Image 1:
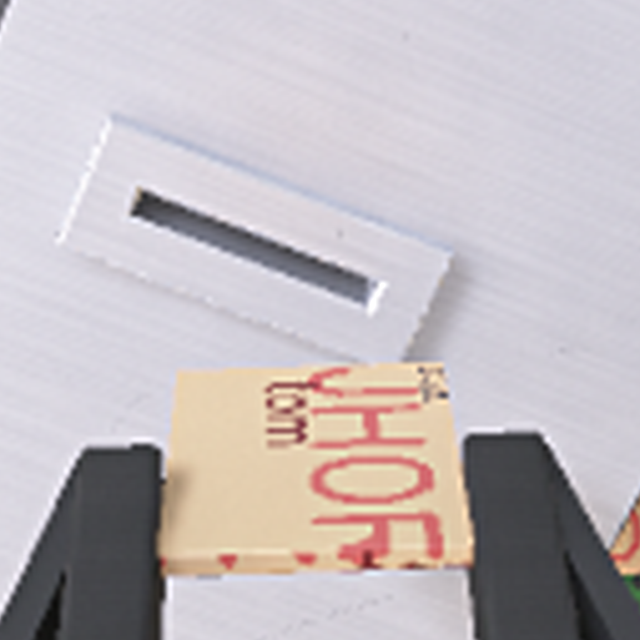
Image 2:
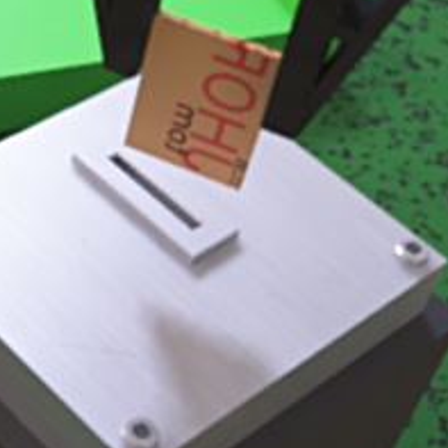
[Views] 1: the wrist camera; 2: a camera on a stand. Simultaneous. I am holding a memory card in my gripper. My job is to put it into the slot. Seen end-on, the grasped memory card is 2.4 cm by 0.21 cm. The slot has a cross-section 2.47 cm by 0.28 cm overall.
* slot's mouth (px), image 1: (256, 251)
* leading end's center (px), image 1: (310, 375)
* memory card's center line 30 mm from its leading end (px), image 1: (315, 548)
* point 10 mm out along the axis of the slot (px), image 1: (255, 293)
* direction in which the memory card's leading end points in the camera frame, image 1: [-0.03, -0.35, 0.94]
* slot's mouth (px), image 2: (155, 190)
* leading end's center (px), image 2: (181, 165)
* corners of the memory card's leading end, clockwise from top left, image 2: (126, 139), (242, 185), (238, 191), (122, 145)
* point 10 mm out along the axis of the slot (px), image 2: (165, 154)
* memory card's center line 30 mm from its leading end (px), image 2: (218, 43)
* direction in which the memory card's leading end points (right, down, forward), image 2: [-0.10, 0.70, 0.71]
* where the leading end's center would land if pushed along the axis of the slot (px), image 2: (166, 217)
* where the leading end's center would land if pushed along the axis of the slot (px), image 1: (308, 309)
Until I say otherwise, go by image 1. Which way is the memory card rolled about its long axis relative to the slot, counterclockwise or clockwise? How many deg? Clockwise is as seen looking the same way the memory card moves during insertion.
counterclockwise, 25 deg
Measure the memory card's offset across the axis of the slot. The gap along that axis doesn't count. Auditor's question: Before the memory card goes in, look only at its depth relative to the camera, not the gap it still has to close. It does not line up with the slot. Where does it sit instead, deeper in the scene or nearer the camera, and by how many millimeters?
Deeper in the scene, 6.2 mm
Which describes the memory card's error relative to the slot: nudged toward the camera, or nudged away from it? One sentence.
It's nudged away from the camera.
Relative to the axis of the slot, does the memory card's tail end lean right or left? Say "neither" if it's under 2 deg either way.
neither
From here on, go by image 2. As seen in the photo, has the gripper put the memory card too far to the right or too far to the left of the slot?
It has put it too far to the right.
